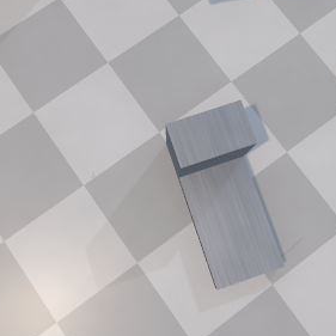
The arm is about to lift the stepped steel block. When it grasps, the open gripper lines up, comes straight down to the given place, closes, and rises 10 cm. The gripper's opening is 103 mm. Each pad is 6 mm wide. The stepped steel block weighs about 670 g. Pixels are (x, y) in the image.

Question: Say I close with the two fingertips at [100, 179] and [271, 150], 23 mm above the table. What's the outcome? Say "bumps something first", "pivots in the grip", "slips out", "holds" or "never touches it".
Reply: holds
